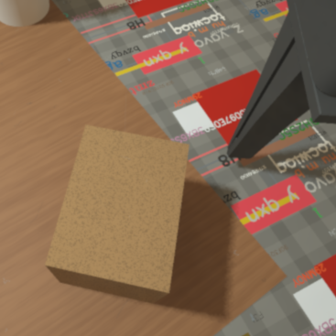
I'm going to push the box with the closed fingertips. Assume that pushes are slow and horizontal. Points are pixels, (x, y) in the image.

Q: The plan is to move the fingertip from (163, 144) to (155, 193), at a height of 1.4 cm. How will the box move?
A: It slides, and turns clockwise by about 10° (seen from above).
